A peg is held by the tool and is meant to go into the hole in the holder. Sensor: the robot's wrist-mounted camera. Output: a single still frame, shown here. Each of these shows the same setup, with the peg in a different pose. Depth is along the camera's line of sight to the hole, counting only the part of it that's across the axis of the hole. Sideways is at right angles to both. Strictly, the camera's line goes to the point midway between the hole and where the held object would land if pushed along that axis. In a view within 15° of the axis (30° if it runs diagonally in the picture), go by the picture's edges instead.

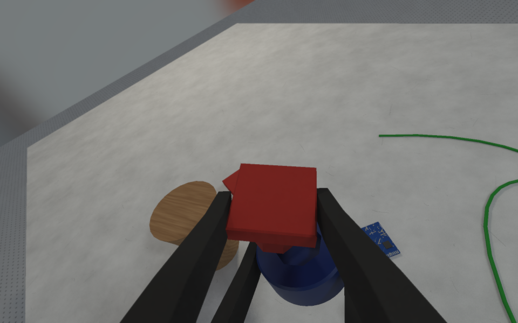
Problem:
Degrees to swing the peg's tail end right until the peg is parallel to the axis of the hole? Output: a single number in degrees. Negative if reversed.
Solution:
-14

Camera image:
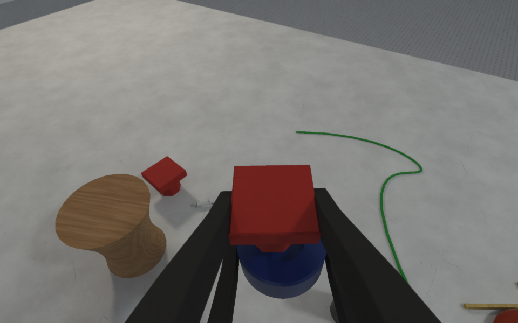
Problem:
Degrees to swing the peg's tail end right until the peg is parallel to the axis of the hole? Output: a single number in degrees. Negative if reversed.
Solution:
-2

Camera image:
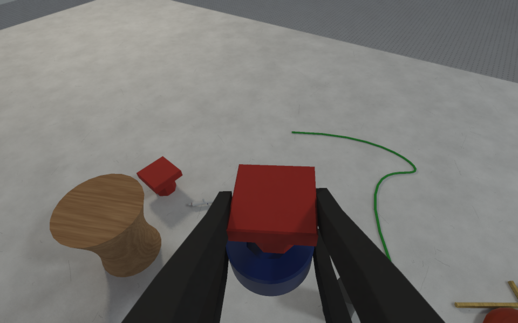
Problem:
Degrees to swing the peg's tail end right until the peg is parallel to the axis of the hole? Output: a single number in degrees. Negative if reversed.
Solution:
0

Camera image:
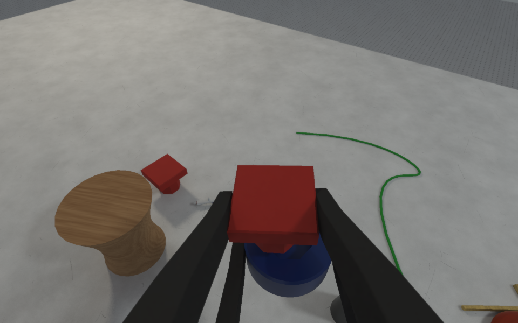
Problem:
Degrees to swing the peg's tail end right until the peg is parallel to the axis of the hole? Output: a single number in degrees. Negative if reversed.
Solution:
2

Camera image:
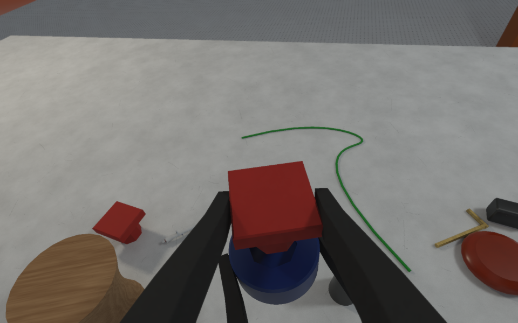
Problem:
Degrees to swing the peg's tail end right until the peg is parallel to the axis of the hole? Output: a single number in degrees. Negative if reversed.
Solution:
-3
